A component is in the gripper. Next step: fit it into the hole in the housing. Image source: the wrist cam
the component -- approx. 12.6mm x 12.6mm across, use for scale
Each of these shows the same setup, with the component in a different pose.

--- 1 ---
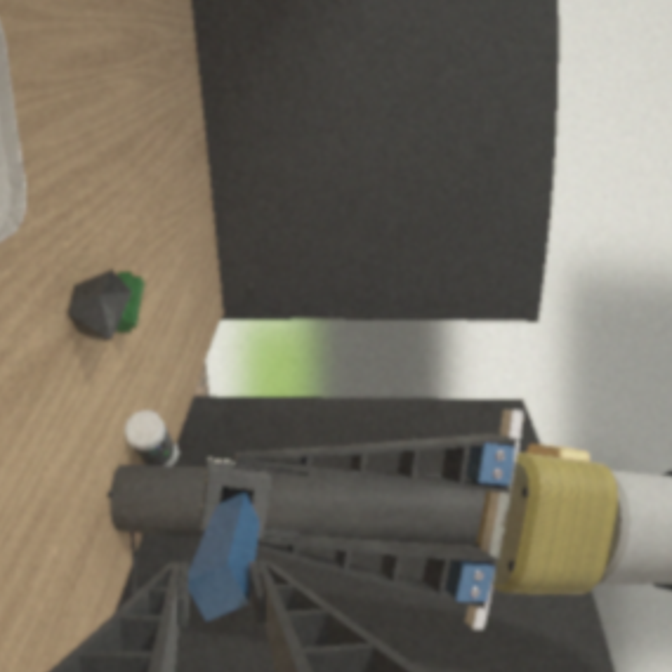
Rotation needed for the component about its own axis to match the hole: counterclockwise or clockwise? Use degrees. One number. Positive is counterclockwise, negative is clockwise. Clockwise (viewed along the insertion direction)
-35

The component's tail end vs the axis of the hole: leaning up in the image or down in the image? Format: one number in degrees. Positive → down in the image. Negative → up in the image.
4

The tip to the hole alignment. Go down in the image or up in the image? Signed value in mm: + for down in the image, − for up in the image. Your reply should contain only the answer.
-1.9

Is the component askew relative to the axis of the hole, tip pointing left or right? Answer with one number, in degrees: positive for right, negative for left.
7
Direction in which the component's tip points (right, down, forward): [0.12, -0.08, 0.99]

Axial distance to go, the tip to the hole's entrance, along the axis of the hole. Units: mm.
Unclear when looking along the axis: probably 3 to 30 mm. A look from the side would settle it.

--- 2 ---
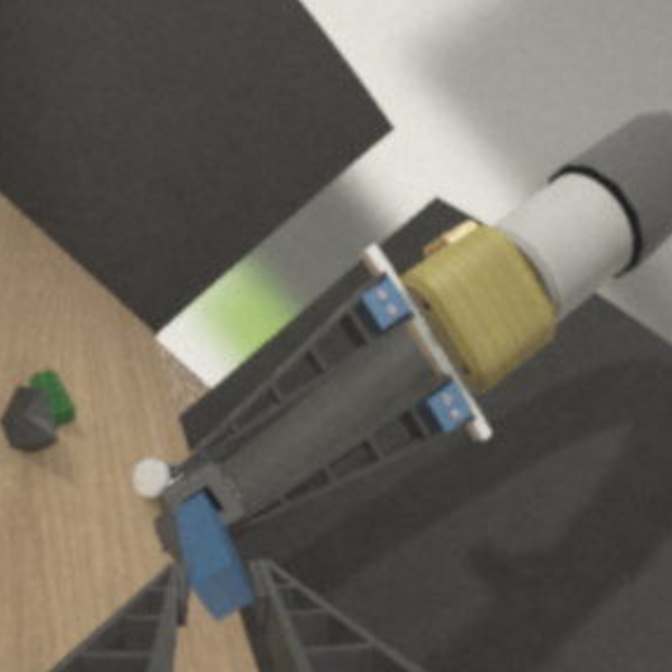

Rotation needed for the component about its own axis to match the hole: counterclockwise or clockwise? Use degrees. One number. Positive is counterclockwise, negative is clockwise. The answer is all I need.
0

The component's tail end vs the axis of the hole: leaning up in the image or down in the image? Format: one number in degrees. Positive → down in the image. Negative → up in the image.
4

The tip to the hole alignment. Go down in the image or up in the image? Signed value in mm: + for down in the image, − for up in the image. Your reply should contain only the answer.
1.2

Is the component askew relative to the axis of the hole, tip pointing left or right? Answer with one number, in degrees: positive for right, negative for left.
-6
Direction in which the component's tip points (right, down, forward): [-0.10, -0.08, 0.99]

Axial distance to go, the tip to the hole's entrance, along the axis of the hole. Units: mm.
Unclear when looking along the axis: probably 14 to 42 mm. A look from the side would settle it.

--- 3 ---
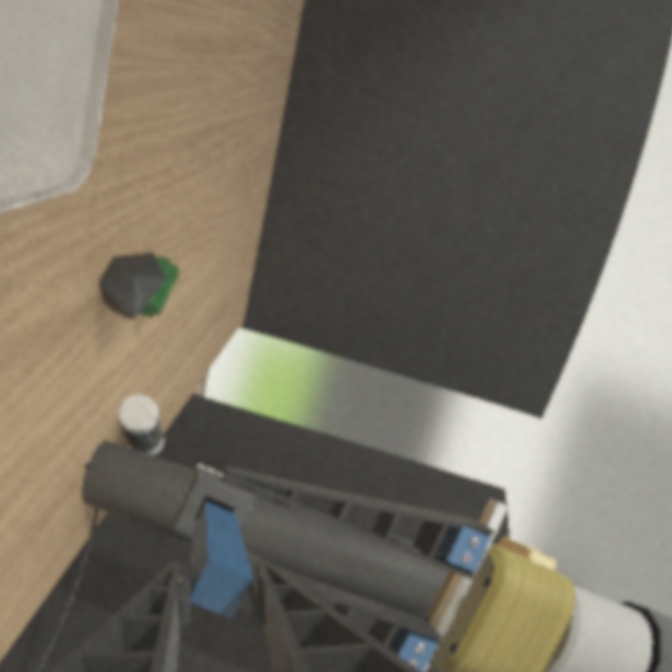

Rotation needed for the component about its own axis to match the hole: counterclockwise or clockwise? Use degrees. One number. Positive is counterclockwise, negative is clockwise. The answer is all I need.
0

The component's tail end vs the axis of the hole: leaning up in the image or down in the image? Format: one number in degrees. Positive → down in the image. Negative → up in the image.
0

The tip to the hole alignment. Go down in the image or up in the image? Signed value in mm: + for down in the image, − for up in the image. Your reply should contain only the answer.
0.0

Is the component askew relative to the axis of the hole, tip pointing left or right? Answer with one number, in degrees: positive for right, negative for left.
0
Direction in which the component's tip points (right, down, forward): [-0.01, -0.02, 1.00]

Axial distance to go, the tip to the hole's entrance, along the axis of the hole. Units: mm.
Unclear when looking along the axis: probably 6 to 34 mm. A look from the side would settle it.

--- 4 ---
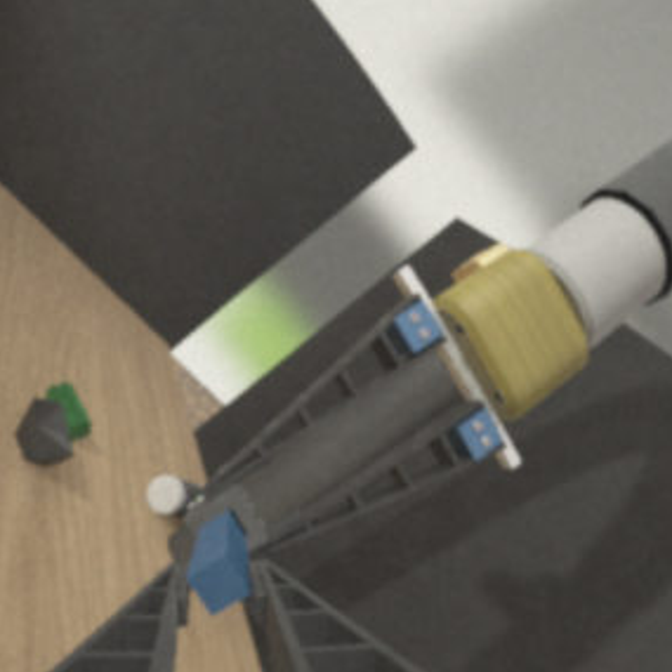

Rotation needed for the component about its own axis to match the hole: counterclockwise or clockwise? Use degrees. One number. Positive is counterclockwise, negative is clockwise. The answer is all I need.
0

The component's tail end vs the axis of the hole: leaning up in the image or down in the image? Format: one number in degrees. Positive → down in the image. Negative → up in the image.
-2

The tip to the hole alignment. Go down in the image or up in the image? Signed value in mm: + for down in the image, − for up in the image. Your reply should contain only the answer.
1.8

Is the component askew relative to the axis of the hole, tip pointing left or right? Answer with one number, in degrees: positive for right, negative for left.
1
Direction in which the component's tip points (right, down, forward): [0.04, 0.04, 1.00]

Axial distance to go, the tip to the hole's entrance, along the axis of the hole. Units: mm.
Unclear when looking along the axis: probably 4 to 32 mm. A look from the side would settle it.
